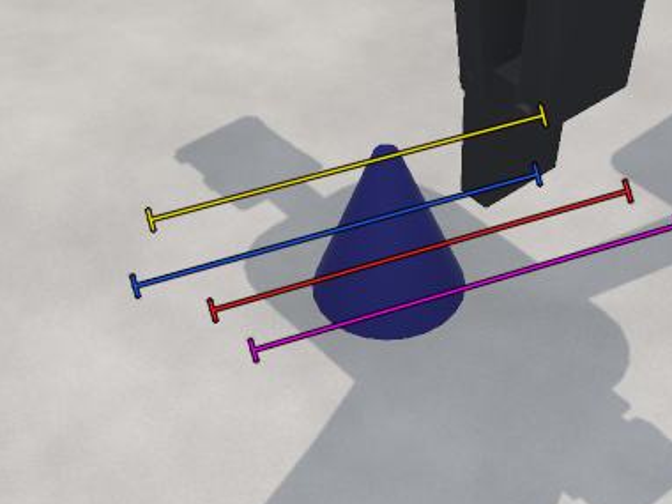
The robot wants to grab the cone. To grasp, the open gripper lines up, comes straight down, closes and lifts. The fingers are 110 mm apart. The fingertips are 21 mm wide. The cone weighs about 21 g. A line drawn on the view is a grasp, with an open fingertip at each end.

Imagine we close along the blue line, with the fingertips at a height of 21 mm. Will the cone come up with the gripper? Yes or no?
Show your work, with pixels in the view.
Open fingertips: [135, 286] and [537, 174]
Way in: clear.
The fingers overlap it by 25 mm from their tips.
Width at the pads: 24 mm
Once gripped, the pads press on it about 20° from head-on.
Weight: about 21 g
Center of mass: [388, 247], 2 mm horizontally from the middle of where it's gripped
The pads can hold that.
Answer: Yes
